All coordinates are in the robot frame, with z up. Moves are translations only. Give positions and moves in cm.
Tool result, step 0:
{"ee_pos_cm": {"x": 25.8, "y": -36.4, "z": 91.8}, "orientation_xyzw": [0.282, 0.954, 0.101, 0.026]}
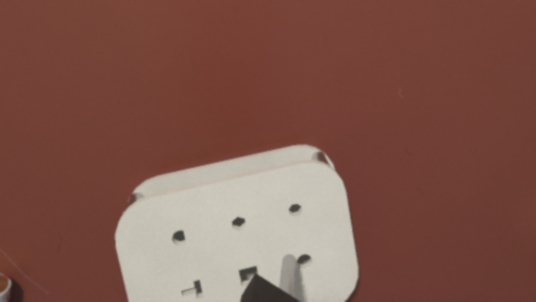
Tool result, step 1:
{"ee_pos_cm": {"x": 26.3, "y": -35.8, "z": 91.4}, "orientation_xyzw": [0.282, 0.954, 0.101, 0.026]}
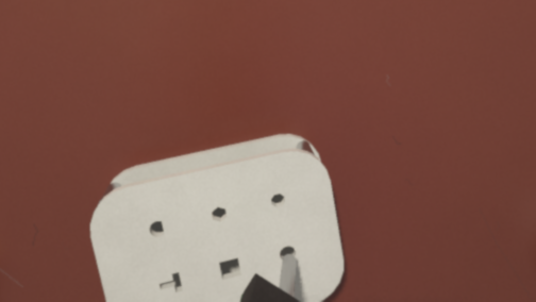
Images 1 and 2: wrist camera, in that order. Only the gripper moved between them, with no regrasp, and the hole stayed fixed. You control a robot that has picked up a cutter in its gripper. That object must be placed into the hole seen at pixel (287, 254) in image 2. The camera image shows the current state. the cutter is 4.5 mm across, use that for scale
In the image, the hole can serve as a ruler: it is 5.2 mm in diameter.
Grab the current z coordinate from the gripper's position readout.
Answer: 91.4 cm
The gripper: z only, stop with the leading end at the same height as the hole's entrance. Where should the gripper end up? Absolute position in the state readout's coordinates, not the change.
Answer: {"x": 26.3, "y": -35.8, "z": 91.1}
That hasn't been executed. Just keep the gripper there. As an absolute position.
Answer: {"x": 26.3, "y": -35.8, "z": 91.4}
